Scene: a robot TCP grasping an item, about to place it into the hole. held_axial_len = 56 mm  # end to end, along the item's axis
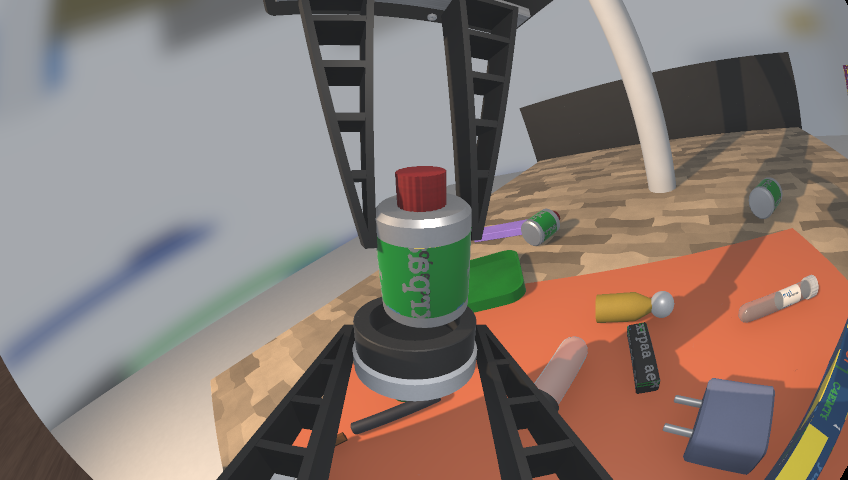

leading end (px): [425, 303]
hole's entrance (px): [414, 316]
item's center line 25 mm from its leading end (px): [423, 251]
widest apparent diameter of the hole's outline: 92 px
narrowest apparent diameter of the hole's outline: 43 px
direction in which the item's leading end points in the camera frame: [0.04, 0.91, 0.41]
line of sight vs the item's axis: 52.8°
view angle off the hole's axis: 61.9°
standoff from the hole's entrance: 3.3 mm
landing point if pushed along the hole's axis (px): [425, 310]
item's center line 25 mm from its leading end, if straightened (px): [426, 246]
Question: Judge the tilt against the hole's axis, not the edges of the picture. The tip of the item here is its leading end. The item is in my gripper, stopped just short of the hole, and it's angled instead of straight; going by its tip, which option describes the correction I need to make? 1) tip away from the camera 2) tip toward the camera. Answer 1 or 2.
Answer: 2
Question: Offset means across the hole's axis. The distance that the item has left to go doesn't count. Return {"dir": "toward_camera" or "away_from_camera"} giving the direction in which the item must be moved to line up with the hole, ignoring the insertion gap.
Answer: {"dir": "toward_camera"}
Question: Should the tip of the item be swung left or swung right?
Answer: It should be swung left.
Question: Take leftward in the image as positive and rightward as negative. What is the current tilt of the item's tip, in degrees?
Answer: -2.3°
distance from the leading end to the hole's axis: 6.8 mm
